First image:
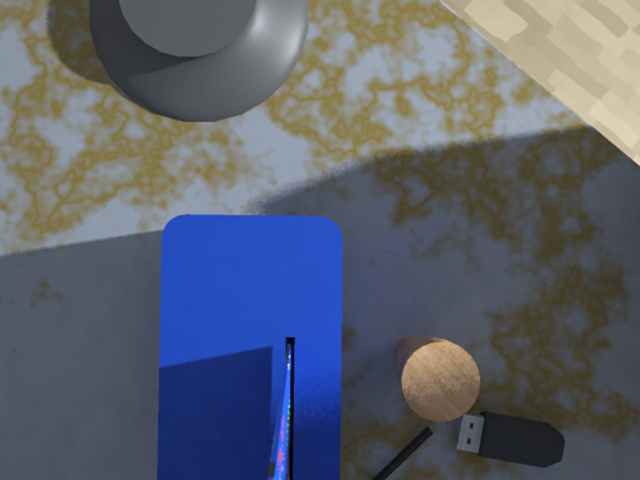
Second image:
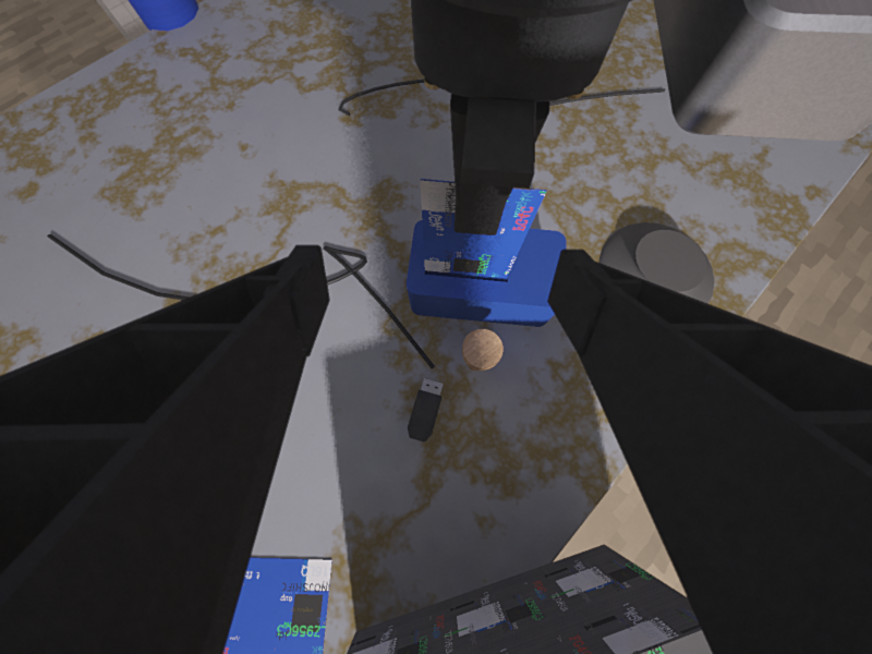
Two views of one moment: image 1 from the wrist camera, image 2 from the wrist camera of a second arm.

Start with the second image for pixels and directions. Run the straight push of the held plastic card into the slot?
Yes. It's lined up and straight, so slide it straight in.
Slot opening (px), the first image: (289, 425)
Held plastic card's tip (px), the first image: (287, 431)
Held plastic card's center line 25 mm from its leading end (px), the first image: (285, 469)
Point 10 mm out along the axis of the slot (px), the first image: (287, 438)
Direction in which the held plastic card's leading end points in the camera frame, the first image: [-0.03, 0.03, 1.00]
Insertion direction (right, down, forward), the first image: [-0.02, 0.02, 1.00]
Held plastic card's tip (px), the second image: (465, 273)
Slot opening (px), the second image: (466, 276)
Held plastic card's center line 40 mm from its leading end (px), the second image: (471, 241)
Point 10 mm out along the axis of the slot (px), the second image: (467, 269)
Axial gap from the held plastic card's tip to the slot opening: 3.2 mm
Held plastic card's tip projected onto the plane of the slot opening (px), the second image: (465, 275)
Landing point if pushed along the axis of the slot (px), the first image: (288, 427)
